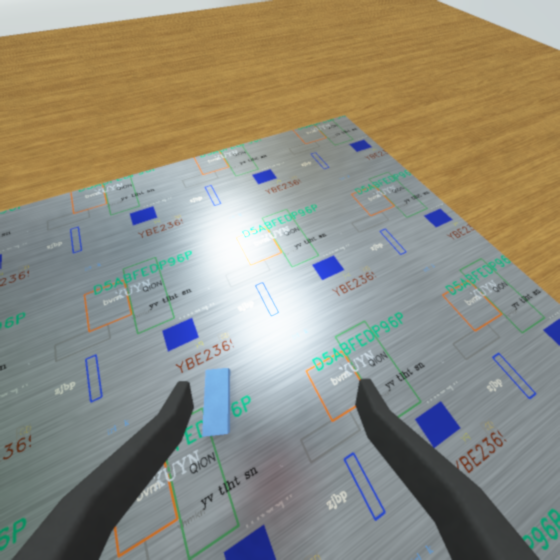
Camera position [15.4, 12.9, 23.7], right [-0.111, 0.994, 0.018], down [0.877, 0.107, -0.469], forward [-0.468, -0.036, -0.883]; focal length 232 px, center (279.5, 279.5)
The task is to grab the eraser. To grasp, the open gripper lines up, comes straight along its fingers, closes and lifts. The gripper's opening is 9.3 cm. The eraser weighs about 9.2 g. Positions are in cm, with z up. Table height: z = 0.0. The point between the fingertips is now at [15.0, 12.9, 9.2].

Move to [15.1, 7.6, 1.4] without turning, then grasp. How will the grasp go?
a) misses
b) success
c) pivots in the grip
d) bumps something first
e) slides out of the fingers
b

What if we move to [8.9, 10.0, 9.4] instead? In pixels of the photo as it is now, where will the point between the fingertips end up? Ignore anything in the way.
[244, 290]

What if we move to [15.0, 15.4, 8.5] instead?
[319, 400]
